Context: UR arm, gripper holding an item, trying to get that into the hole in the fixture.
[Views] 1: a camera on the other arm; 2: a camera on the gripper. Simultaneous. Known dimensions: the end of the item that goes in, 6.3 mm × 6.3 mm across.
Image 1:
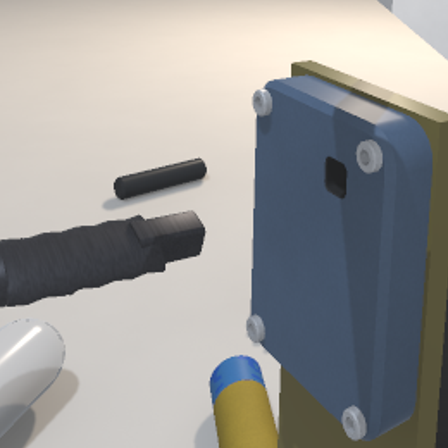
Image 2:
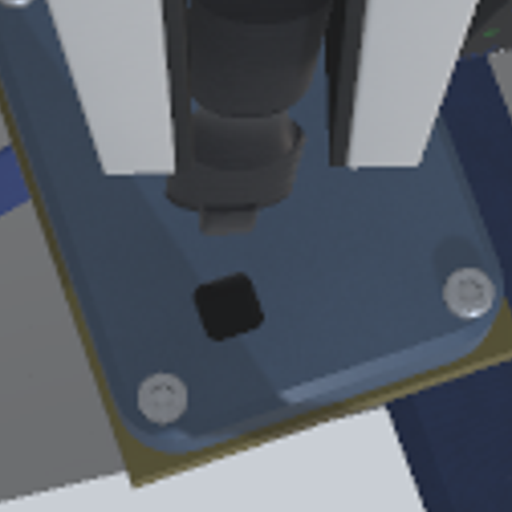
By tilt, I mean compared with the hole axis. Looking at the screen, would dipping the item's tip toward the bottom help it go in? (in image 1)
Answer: No
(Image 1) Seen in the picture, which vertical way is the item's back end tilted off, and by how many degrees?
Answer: Up, 3°
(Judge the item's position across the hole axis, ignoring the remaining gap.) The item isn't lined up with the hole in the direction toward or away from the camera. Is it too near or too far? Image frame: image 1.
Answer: Too far
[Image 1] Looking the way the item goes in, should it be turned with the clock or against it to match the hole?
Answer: Against it
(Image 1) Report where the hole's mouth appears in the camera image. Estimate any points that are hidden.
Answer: (335, 177)
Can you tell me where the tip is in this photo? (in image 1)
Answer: (196, 232)
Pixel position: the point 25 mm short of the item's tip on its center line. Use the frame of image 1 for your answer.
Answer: (43, 265)
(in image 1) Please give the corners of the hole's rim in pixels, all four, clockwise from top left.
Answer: (326, 155), (346, 166), (344, 200), (324, 188)
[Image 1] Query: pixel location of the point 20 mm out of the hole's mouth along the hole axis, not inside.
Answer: (246, 200)
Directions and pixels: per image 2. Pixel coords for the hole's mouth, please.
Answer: (228, 306)
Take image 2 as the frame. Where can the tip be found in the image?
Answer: (225, 207)
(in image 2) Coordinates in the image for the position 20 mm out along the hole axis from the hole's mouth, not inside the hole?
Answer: (231, 264)
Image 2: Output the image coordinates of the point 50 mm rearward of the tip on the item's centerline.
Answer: (247, 80)
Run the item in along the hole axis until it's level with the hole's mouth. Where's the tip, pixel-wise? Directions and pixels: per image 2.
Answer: (222, 275)
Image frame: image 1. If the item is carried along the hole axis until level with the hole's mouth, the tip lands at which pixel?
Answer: (332, 195)
